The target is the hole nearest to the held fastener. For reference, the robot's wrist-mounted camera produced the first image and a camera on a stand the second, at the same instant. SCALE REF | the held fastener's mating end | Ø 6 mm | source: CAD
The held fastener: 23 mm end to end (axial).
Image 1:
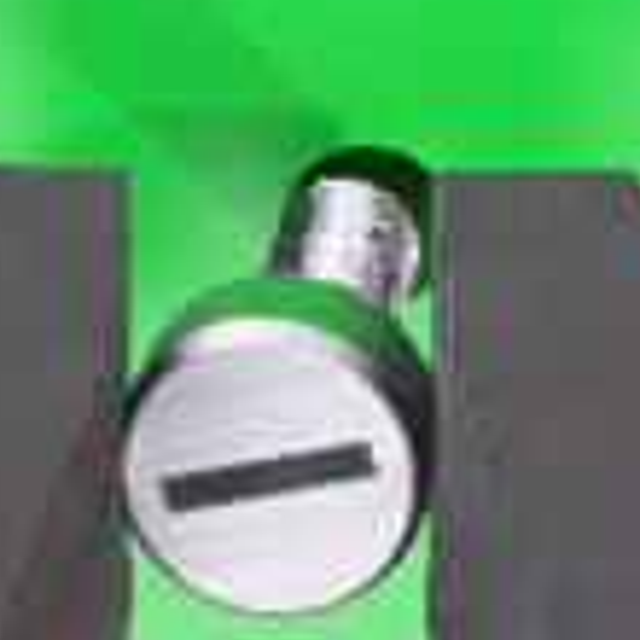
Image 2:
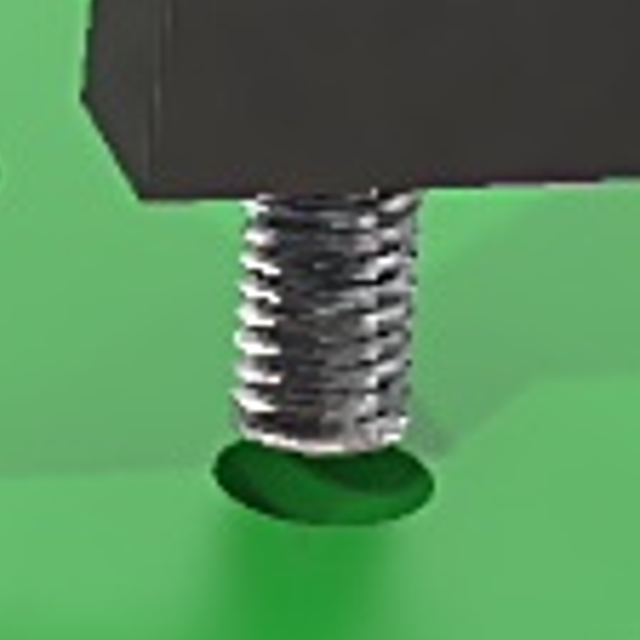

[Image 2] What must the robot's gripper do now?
Tilt the held fastener's rear end 5.5° closer to the camera, pivoting on its tip. Shift the held fastener 1 mm closer to the camera. Then push it straight in.
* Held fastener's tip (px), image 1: (348, 243)
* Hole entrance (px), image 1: (368, 229)
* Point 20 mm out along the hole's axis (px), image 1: (359, 422)
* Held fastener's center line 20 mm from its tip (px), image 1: (281, 438)
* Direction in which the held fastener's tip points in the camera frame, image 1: [0.14, -0.23, 0.96]
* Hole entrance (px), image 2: (323, 477)
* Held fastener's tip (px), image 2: (317, 428)
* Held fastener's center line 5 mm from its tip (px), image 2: (326, 287)
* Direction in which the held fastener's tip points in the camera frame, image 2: [-0.01, 0.93, 0.36]
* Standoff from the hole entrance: 1 mm
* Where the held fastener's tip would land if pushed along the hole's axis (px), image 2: (313, 467)
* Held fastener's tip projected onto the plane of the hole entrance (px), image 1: (349, 231)
